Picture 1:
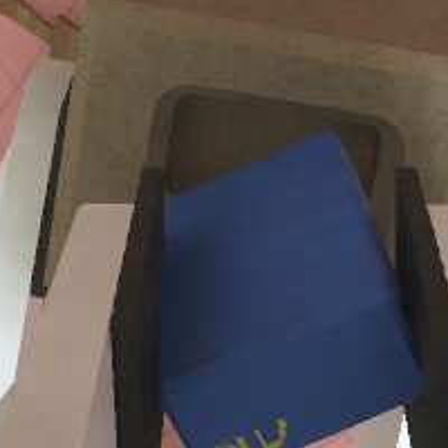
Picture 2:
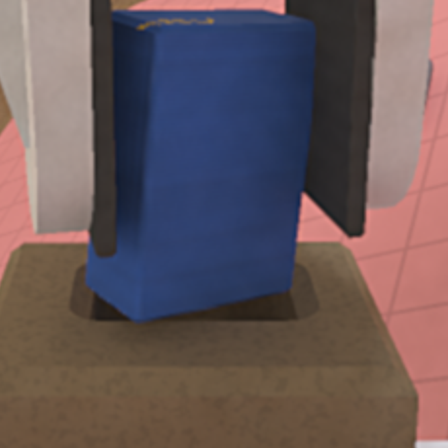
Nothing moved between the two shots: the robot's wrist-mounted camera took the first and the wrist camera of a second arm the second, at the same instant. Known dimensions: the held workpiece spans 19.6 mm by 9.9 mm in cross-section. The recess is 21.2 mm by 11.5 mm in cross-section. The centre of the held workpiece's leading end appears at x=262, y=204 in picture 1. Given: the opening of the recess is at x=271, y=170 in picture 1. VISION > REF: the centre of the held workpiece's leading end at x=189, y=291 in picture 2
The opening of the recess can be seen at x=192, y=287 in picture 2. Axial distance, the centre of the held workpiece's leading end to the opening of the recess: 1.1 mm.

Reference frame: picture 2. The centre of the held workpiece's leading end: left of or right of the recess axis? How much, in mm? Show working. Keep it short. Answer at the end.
Leading end at x=189, y=291, recess at x=192, y=287
Gap along the axis ≈ 1.1 mm
Pushed straight in, it lands at x=189, y=300
Its miss has a component of 3.0 px left
Scale that way ≈ 9.71 px/mm
Offset = 3.0 / 9.71 = 0.3 mm
=> Left, 0.3 mm
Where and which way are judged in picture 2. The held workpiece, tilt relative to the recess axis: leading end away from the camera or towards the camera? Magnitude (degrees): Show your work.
If it were straight, the held workpiece would be seen about 65° from end-on
It's seen about 67° from end-on
Its back end leans 67 - 65 = 2° away from the camera, so its leading end points towards the camera
=> Towards, 2°
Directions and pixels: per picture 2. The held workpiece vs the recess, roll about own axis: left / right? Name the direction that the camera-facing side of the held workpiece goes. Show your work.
Across its leading end, its midline runs from x=112, y=306 to x=259, y=277
Matched to the recess, that would run from x=99, y=283 to x=279, y=298
So it's rolled about 34° right
=> Right
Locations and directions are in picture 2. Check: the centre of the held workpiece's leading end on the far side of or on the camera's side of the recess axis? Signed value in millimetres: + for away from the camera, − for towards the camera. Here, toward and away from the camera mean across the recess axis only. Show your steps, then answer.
Picture 2: leading end at x=189, y=291, recess at x=192, y=287
Picture 1: leading end at x=262, y=204, recess at x=271, y=170
Let g be the gap along the axis, d the offset away from picture 2's camera, and s the offset to the right in picture 2
s ≈ -0.3 mm
In picture 2 it looks -0.4 mm out along the axis: 0.91 g + 0.42 d = -0.4
In picture 1 it looks 3.2 mm out along the axis: 0.48 g - 0.86 d + 0.19 s = 3.2
Solving: g = 1.0 mm, d = -3.2 mm
=> -3.2
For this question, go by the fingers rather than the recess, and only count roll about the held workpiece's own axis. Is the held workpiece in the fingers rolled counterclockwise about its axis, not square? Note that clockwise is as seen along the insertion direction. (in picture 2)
Yes
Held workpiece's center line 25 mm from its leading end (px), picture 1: x=292, y=368
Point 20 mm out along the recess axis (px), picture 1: x=273, y=290
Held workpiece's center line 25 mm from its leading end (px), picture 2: x=212, y=48
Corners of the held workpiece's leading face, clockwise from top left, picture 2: x=90, y=289, x=234, y=263, x=285, y=292, x=136, y=323
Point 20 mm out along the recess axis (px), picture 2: x=192, y=102
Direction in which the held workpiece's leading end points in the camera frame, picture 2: [-0.08, 0.97, 0.24]
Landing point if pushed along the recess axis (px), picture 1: x=262, y=198
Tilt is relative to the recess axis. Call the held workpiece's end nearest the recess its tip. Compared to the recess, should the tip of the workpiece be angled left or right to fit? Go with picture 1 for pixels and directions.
Right.
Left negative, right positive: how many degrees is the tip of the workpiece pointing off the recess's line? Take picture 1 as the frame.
-5°
